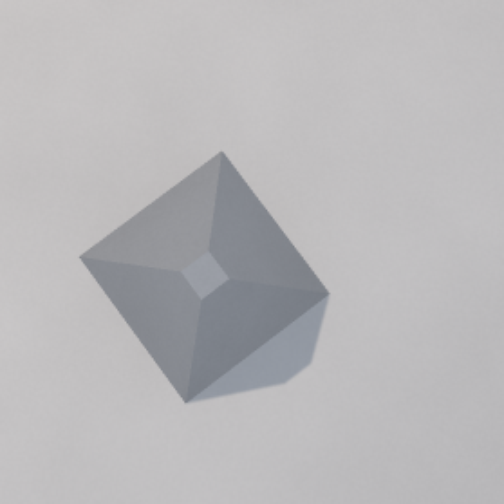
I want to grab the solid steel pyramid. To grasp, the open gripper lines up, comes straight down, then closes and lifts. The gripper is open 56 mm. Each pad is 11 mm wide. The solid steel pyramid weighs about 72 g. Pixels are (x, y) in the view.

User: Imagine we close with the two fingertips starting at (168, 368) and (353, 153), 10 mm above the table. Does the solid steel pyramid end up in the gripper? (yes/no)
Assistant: no
